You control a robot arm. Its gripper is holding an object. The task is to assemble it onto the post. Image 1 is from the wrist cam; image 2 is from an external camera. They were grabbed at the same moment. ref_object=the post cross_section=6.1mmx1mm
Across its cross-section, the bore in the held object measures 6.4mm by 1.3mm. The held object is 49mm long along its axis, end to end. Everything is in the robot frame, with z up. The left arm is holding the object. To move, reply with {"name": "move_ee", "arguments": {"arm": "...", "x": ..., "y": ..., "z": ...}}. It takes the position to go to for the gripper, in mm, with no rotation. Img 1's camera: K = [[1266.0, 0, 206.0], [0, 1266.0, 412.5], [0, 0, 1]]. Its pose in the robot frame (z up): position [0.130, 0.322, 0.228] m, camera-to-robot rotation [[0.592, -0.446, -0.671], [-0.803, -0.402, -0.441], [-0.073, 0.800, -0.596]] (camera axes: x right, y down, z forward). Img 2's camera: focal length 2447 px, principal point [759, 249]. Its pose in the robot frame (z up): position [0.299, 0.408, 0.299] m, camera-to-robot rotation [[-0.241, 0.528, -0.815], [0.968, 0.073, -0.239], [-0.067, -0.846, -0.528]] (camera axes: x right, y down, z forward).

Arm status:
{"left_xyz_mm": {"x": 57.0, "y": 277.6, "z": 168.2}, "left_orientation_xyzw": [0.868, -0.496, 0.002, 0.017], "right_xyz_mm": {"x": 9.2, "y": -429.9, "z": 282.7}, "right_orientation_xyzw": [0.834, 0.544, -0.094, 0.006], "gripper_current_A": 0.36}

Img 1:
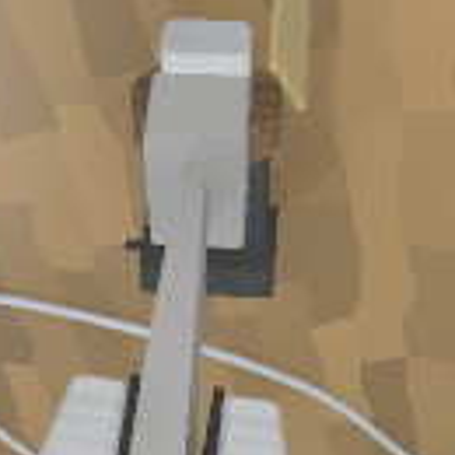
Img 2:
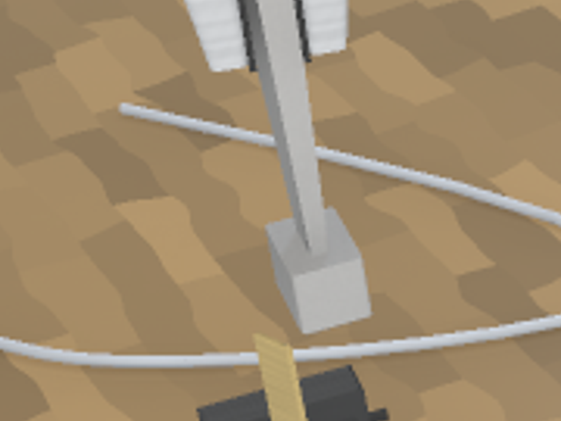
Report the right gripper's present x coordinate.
9.2 mm
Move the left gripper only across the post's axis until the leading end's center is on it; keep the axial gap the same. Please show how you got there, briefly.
Now at {"x": 57.0, "y": 277.6, "z": 168.2}
Move by {"x": 9.1, "y": -3.4, "z": 0.0}
x: 57.0 + 9.1 = 66.1
y: 277.6 - 3.4 = 274.2
z: 168.2 + 0.0 = 168.2
Answer: {"name": "move_ee", "arguments": {"arm": "left", "x": 66.1, "y": 274.2, "z": 168.2}}
